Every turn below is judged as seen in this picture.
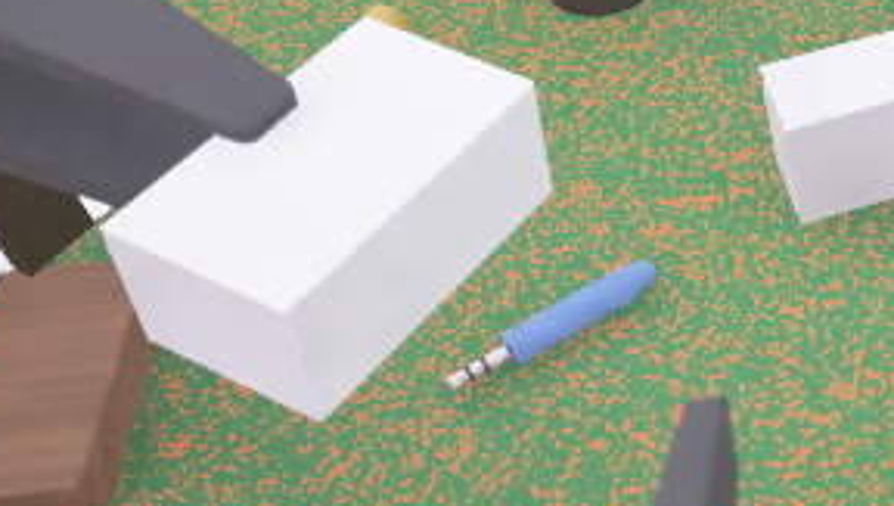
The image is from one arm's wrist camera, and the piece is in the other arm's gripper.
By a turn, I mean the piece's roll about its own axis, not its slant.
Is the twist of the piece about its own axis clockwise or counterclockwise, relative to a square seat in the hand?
clockwise

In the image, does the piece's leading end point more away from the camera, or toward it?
toward
